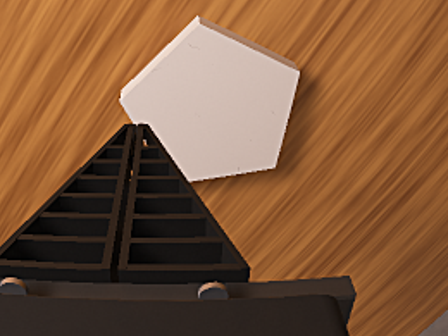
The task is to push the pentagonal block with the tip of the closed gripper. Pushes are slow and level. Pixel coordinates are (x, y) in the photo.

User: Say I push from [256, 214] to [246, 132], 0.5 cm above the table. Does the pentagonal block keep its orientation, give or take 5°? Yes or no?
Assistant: No
